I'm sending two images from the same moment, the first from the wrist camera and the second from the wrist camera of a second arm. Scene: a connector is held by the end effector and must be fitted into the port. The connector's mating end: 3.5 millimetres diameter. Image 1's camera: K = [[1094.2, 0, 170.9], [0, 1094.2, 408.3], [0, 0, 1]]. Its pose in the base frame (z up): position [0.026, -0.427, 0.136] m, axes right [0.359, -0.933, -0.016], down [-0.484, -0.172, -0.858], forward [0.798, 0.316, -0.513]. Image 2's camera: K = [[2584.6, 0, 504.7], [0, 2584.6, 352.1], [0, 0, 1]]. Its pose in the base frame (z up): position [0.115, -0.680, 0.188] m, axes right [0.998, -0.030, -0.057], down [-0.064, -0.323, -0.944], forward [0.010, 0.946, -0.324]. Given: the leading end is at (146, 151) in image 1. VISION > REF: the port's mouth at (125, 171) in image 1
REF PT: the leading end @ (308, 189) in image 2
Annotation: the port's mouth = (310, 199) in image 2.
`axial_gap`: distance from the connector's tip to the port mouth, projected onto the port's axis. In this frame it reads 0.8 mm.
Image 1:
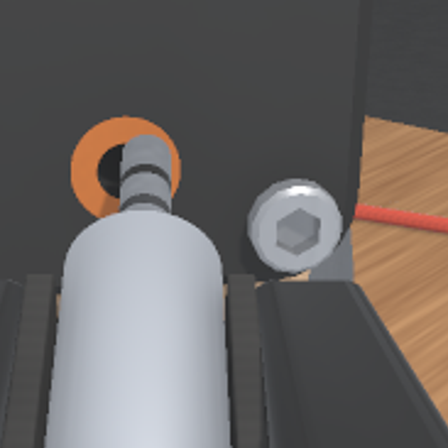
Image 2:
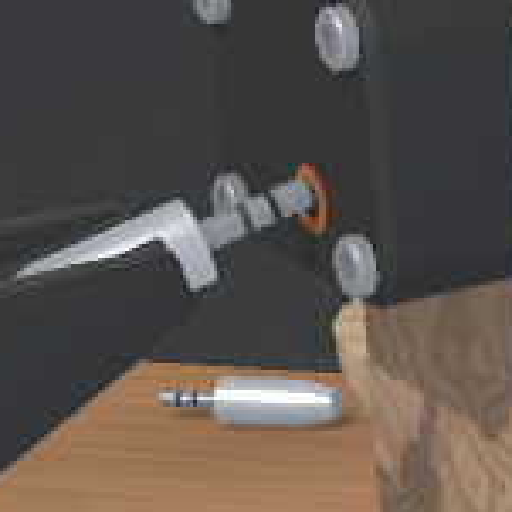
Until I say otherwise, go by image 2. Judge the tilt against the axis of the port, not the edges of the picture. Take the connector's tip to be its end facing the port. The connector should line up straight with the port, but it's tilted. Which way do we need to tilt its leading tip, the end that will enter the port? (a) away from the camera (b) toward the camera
a
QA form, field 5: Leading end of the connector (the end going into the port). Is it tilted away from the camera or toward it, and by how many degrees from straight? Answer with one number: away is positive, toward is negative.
-11°
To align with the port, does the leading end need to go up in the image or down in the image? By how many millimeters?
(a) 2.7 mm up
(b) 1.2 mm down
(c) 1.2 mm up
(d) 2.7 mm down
b
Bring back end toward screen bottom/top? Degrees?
Toward screen top, 13°
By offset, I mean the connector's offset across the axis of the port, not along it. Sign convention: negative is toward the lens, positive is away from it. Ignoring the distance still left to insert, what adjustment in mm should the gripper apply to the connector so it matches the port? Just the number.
1.9
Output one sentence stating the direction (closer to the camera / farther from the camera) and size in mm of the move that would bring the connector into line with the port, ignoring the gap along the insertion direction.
Move it 1.9 mm farther from the camera.
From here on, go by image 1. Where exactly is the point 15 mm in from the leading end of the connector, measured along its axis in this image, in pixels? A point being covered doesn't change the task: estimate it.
(142, 285)
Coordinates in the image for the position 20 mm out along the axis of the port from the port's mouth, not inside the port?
(154, 283)
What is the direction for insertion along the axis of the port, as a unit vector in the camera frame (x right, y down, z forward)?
[-0.12, -0.51, 0.85]
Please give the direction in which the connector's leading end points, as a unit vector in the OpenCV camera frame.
[0.00, -0.72, 0.69]
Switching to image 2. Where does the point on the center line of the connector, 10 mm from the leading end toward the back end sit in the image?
(229, 225)
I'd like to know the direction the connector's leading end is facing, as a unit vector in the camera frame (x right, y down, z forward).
[0.87, -0.42, 0.25]
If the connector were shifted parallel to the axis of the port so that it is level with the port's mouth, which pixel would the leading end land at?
(315, 188)
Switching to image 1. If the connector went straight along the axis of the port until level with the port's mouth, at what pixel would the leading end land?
(145, 148)
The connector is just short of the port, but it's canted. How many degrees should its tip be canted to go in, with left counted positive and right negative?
+10°
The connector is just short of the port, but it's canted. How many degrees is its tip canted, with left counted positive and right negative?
-10°
